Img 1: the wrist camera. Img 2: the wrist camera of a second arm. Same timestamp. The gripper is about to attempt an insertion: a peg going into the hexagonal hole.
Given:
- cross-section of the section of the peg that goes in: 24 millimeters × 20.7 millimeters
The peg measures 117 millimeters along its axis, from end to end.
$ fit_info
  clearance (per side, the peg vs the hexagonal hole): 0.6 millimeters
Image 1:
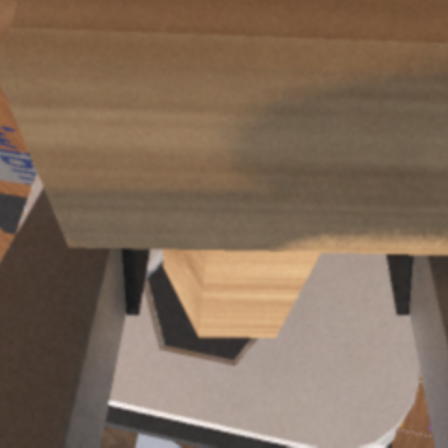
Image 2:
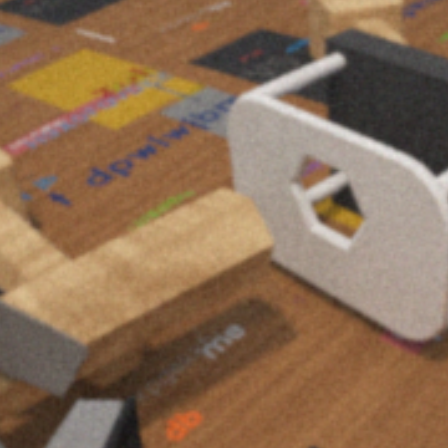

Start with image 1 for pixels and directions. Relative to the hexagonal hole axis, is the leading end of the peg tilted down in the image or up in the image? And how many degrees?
1.0° up
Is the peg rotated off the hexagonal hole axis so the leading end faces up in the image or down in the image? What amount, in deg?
1.0° up
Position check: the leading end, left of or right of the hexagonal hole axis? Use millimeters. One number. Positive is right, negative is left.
5
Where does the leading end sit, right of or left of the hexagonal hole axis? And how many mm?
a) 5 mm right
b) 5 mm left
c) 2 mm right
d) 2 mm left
a
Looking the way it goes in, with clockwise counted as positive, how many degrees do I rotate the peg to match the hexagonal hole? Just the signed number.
+11.3
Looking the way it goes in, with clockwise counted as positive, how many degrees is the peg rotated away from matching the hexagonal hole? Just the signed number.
-11.3
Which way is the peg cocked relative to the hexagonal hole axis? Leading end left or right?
Left
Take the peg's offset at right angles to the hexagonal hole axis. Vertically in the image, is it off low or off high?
Low
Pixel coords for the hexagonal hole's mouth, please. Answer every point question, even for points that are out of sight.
[212, 288]
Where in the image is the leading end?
[238, 269]
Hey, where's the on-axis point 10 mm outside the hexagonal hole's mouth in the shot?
[209, 275]
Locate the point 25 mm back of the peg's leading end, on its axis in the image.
[247, 228]
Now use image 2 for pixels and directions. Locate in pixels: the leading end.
[247, 229]
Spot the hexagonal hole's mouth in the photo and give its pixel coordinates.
[326, 202]
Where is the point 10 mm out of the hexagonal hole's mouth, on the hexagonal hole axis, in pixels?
[298, 219]
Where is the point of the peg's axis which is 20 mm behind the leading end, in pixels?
[179, 264]
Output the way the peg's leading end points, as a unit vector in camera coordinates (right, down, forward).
[0.74, -0.43, 0.51]
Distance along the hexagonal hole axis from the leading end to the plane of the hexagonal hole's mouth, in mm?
22 mm
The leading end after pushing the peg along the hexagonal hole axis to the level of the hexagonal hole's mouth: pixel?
[311, 192]
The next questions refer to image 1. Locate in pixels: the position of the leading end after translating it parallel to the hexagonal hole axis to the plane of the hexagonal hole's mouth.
[241, 298]
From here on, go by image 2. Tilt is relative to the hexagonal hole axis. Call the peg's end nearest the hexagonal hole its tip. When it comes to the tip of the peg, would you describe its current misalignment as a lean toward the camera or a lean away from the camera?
Toward
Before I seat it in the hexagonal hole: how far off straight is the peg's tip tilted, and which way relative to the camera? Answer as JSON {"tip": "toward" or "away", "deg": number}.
{"tip": "toward", "deg": 3.5}
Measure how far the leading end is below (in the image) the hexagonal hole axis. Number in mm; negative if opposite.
-4
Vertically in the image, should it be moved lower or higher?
Lower
